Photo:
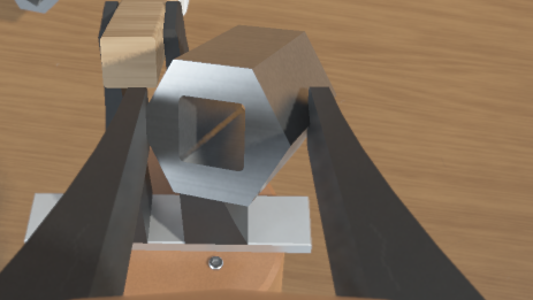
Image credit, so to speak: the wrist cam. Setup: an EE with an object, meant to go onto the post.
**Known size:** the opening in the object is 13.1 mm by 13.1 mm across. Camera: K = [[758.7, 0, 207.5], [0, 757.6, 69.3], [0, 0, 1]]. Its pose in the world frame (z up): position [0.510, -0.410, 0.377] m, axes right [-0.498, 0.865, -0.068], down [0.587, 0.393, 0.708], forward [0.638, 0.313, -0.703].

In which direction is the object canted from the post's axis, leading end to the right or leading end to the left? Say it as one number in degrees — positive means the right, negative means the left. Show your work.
Leading end at (269, 85)
30 mm back along its center line: (217, 127)
If it were straight, that would be at (274, 148)
The difference has a component of 58.2 px to the left
At about 5.38 px/mm, that's 58.2 / 5.38 = 10.8 mm
Its tail end leans asin(10.8 / 30) = 21° that way, so its leading end points to the right
So: 21

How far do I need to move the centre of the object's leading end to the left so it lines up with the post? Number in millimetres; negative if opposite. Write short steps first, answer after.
Leading end at (269, 85), post at (128, 62)
Gap along the axis ≈ 7.1 mm
Pushed straight on, it lands at (268, 73)
Its miss has a component of 139.9 px to the right
Scale that way ≈ 4.33 px/mm
Offset = 139.9 / 4.33 = 32.3 mm
So: 32.3

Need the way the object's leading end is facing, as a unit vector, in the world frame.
[0.23, 0.52, -0.82]

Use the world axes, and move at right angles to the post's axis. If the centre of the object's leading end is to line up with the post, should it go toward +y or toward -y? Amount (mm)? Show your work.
Move to the right ≈ -32.3 mm, along [-0.39, 0.92, 0.04]
Move away from the viewer ≈ 3.0 mm, along [0.85, 0.34, 0.39]
y: -32.3 × 0.92 + 3.0 × 0.34 = -28.7 mm
So: -y, 28.7 mm

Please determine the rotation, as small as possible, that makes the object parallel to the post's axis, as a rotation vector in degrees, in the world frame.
[-19, -5, -8]

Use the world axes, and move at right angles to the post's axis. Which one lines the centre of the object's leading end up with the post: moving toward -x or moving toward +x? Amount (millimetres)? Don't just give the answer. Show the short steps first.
Move to the right ≈ -32.3 mm, along [-0.39, 0.92, 0.04]
Move away from the viewer ≈ 3.0 mm, along [0.85, 0.34, 0.39]
x: -32.3 × -0.39 + 3.0 × 0.85 = 15.1 mm
So: +x, 15.1 mm

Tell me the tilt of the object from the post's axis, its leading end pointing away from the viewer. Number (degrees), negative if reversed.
3

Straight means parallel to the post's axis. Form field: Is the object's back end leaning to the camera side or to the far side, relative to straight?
The back end leans 3° to the camera side.

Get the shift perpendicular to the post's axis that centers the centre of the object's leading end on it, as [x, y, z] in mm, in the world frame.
[15.1, -28.7, -0.1]
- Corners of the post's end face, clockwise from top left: (99, 36), (155, 36), (157, 88), (103, 87)
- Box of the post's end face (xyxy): [99, 36, 157, 88]
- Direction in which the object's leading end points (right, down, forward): [0.39, -0.25, 0.89]
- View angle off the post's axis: 23°
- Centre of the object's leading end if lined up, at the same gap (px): (124, 74)
